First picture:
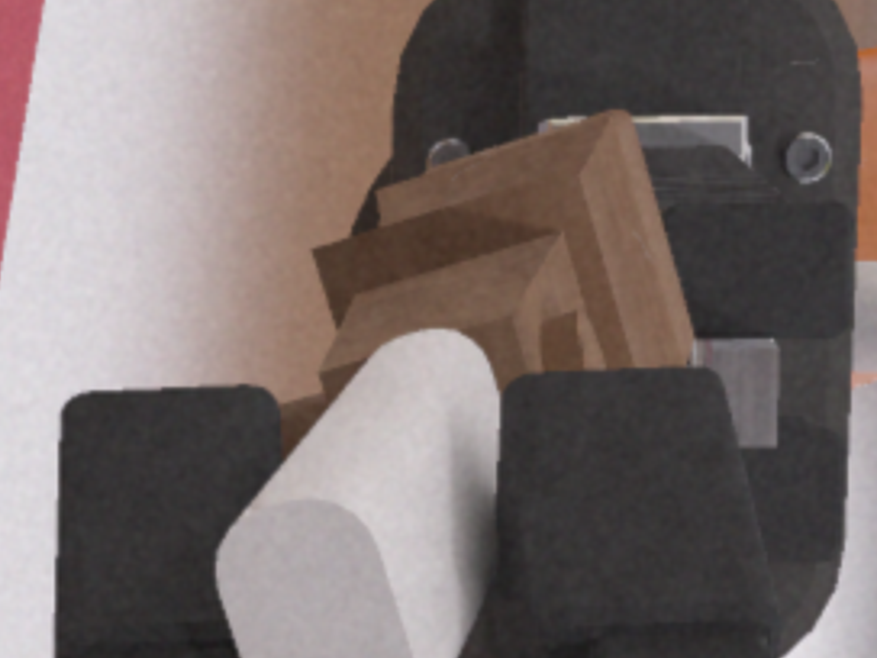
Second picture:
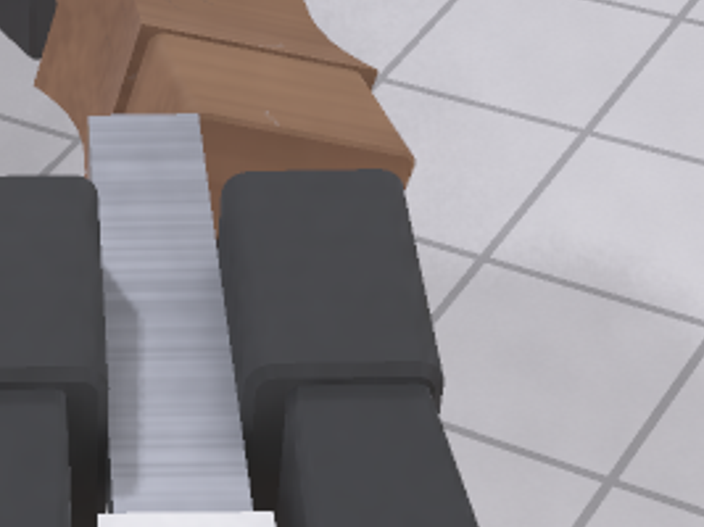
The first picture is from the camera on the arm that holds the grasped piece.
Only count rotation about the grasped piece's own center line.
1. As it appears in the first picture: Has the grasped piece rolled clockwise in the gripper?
no
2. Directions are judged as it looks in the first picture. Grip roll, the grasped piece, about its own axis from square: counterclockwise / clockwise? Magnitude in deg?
counterclockwise, 16.6°
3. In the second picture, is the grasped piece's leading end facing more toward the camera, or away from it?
toward
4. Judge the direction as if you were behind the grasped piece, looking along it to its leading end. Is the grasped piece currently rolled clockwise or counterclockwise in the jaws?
counterclockwise
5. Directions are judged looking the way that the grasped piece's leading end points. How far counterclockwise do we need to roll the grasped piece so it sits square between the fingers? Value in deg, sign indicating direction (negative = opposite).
-16.6
